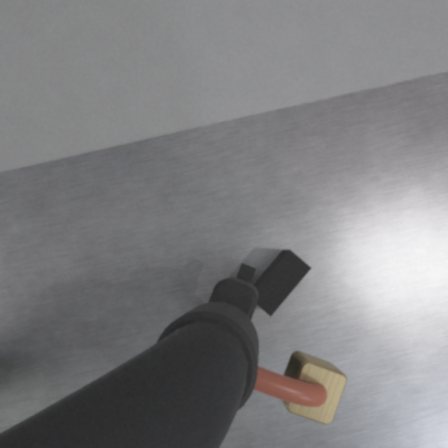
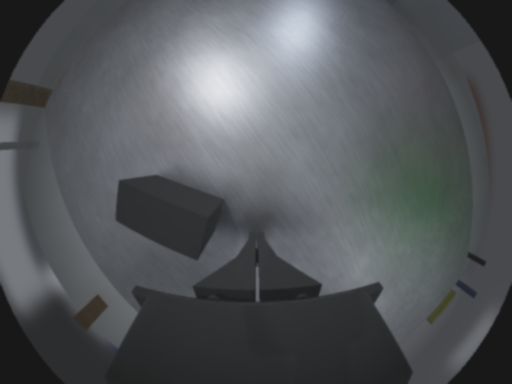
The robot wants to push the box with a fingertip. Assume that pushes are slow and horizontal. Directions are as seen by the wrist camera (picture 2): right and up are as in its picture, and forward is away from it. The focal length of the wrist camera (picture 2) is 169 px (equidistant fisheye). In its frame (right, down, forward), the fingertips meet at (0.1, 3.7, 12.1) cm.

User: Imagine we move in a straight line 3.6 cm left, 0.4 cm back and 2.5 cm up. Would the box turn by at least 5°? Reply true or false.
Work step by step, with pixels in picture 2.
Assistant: The push goes from (256, 241) to (206, 207).
In picture 2, it goes mostly left.
The center of mass is at (171, 209). Projected to the push's height, it's at (180, 204).
The push's line passes above the center of mass.
Pushing left, above the center of mass, turns it counterclockwise.
Answer: true
